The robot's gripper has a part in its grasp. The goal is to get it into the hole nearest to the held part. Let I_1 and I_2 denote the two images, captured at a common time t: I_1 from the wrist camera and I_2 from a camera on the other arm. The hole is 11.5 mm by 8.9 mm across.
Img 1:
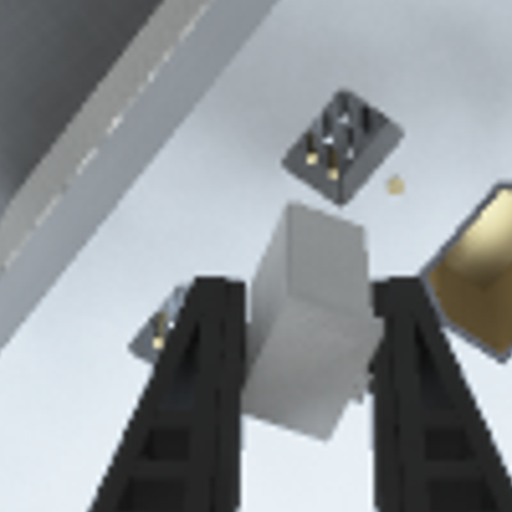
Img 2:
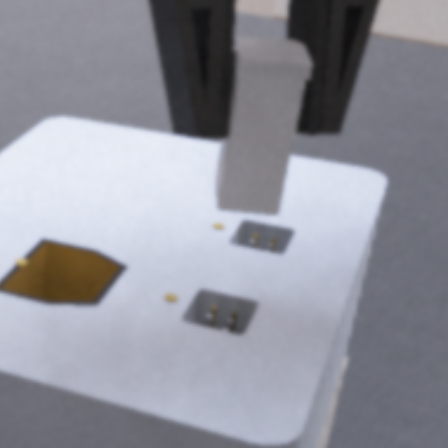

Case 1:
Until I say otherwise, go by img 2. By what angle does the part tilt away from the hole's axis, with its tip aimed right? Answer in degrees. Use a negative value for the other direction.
0

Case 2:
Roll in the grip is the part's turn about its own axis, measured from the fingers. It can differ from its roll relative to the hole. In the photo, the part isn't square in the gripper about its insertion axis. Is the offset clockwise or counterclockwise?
Clockwise

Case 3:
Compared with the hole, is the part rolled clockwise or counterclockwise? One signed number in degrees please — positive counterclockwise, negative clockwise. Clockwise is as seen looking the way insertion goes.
15

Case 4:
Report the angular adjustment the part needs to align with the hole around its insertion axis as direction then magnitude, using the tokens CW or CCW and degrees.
CW 15

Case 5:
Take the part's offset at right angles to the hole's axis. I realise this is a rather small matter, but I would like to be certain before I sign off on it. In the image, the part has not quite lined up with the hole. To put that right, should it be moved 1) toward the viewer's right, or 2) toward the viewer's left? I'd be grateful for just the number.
2

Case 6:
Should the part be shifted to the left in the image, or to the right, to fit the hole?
It should be shifted to the left.

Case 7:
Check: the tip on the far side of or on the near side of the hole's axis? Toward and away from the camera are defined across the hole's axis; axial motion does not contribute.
Far side

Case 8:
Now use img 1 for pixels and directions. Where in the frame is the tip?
(307, 258)

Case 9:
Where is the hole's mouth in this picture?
(342, 148)

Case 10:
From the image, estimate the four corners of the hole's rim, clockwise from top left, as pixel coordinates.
(342, 85), (408, 132), (342, 209), (277, 164)

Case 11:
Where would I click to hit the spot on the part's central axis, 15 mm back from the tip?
(307, 333)

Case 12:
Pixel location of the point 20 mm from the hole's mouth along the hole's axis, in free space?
(349, 228)

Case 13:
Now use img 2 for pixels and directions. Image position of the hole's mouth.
(220, 311)

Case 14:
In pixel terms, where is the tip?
(245, 199)

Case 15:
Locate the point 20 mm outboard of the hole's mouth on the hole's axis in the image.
(242, 182)

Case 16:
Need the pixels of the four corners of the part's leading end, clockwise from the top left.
(213, 182), (273, 188), (279, 217), (215, 211)

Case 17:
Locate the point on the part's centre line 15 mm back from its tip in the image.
(263, 98)

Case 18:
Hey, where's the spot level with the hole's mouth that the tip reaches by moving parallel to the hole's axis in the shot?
(229, 290)

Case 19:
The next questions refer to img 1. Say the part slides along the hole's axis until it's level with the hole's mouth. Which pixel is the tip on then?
(306, 197)

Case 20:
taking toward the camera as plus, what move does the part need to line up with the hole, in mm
+5.6 mm
